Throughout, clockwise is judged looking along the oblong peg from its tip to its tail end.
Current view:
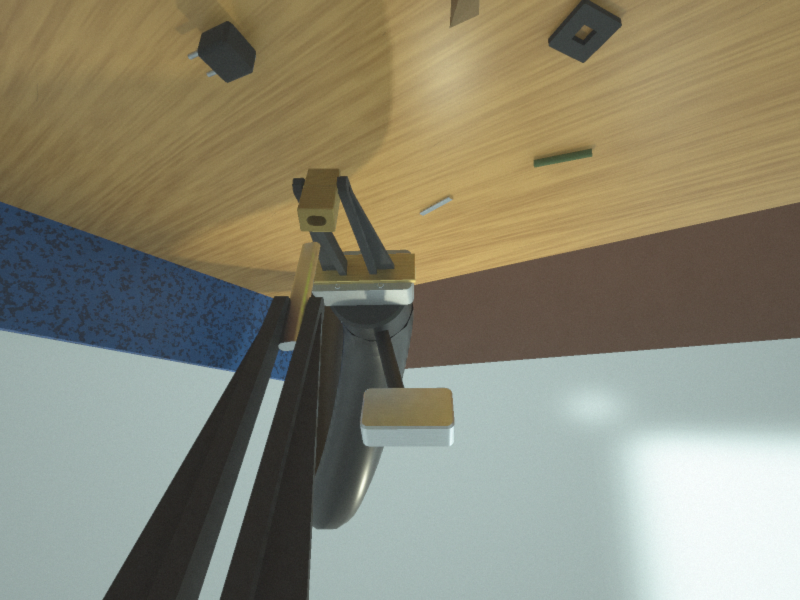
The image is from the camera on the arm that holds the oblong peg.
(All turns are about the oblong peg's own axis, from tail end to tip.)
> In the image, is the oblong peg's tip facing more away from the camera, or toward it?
away

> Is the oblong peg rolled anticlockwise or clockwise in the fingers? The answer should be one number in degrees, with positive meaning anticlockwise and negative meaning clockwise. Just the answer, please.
-12.8
